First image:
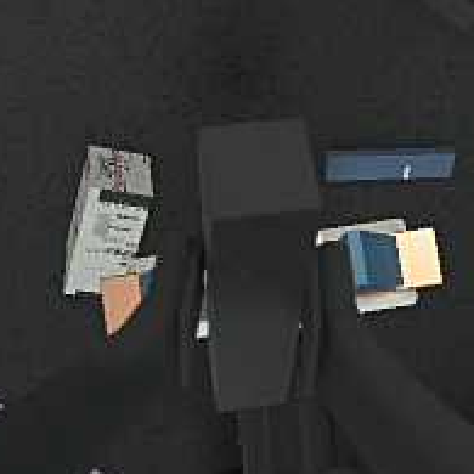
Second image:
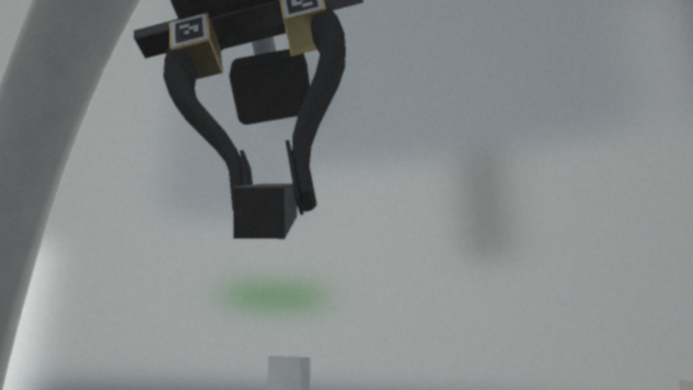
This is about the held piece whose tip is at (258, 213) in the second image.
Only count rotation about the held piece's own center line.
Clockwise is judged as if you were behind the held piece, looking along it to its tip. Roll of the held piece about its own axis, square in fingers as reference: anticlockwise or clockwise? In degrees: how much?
anticlockwise, 12 deg
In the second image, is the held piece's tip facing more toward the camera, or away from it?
toward
